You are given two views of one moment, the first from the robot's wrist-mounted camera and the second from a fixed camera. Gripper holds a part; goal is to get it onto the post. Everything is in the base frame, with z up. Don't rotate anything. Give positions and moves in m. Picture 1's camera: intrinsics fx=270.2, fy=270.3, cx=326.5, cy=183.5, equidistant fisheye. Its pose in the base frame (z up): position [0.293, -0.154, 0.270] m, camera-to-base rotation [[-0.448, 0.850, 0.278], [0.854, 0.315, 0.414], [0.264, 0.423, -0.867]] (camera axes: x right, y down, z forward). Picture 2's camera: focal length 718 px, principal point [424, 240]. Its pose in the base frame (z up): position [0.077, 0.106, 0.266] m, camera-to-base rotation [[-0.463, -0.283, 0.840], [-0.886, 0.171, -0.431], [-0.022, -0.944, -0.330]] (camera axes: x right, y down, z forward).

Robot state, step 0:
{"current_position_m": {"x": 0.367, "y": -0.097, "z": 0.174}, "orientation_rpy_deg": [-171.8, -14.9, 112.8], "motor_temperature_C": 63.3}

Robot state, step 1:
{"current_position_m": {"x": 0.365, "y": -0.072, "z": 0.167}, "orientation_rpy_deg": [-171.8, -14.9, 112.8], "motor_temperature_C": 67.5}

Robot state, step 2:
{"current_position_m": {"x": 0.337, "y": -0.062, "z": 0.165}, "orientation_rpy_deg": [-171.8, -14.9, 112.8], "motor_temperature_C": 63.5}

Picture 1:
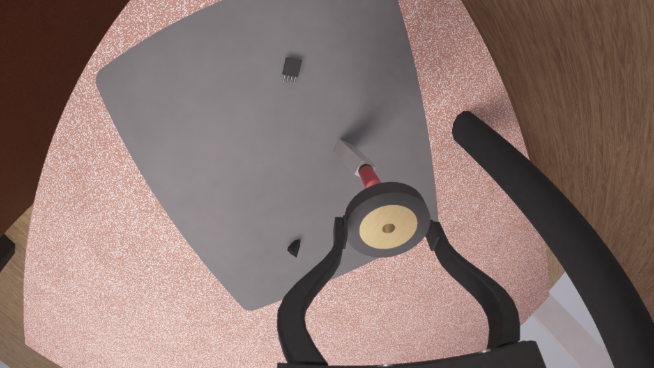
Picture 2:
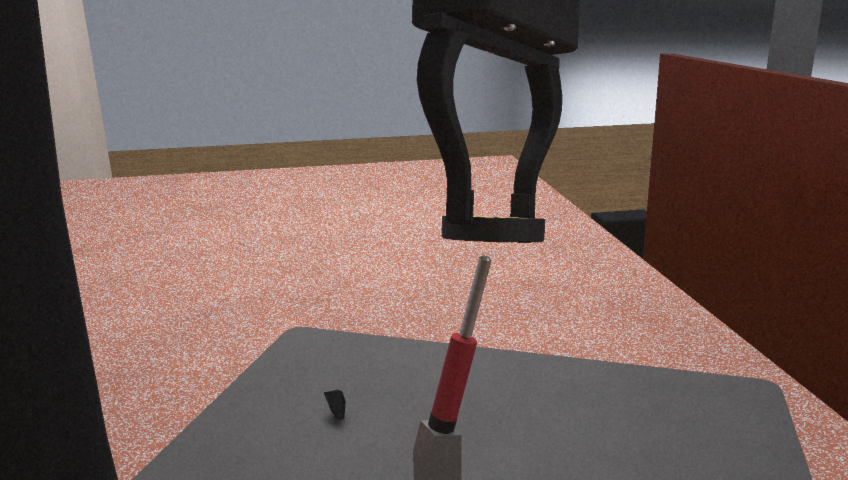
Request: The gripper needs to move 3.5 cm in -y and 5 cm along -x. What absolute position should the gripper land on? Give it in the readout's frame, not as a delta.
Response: {"x": 0.287, "y": -0.097, "z": 0.165}

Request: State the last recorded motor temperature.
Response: 63.5 C
